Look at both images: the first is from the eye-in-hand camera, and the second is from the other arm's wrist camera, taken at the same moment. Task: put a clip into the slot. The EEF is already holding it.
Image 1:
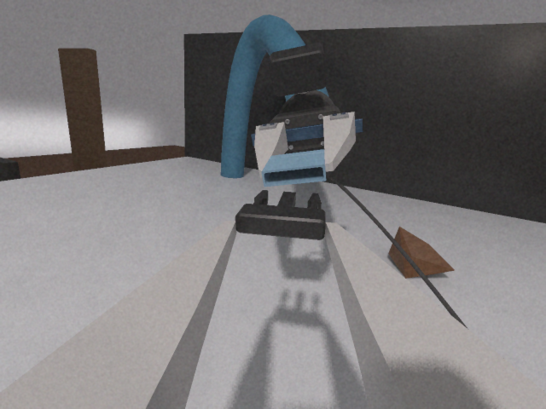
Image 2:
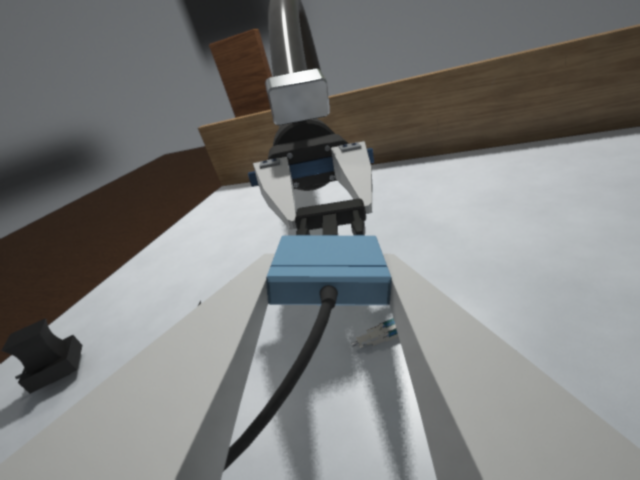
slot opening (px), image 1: (293, 176)
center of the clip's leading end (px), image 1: (289, 197)
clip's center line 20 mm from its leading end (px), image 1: (285, 210)
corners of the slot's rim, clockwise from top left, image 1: (263, 173), (322, 166), (323, 179), (265, 185)
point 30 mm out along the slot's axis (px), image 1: (287, 195)
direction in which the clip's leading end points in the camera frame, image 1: [0.17, -0.35, 0.92]
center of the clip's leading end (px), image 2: (330, 241)
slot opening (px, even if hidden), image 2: (328, 247)
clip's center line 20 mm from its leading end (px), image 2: (330, 224)
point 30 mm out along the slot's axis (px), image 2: (328, 223)
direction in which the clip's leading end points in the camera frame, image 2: [-0.02, 0.46, -0.89]
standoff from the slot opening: 19 mm
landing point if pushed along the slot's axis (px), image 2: (330, 259)
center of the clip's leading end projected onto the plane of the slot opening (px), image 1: (292, 184)
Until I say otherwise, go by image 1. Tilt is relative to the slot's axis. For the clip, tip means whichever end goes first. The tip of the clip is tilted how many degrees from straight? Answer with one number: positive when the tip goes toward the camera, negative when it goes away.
-5°
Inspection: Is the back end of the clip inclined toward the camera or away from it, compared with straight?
The back end is inclined 5° toward the camera.
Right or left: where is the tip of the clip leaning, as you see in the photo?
right
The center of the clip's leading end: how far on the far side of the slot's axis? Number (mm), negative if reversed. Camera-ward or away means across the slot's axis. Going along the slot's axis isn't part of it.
+5
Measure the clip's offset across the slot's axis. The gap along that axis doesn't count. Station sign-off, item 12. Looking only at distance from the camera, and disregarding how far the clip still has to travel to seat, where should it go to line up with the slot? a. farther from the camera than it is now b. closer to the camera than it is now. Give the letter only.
b
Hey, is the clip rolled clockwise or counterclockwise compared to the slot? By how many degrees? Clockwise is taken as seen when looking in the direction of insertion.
9 deg clockwise
